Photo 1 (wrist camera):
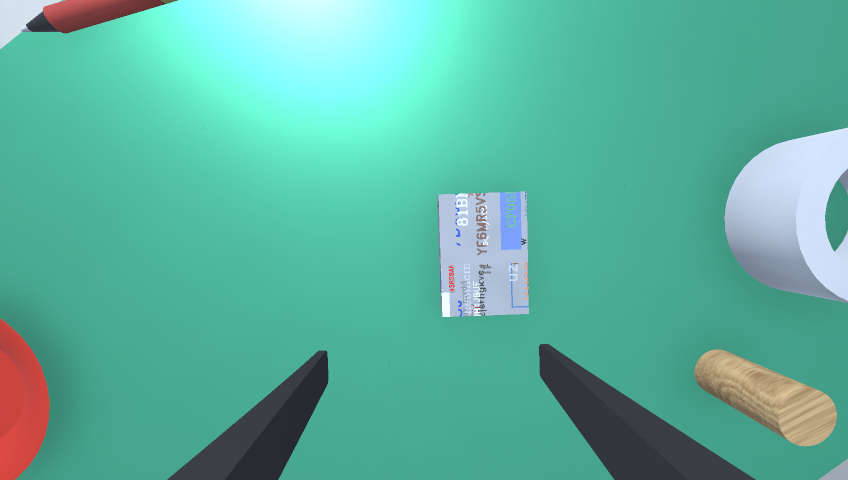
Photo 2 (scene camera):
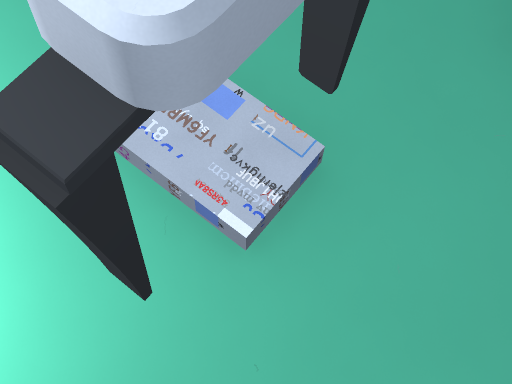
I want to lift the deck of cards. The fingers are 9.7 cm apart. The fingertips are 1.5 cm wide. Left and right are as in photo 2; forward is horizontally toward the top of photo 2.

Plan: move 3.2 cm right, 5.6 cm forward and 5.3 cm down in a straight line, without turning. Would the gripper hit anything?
No.
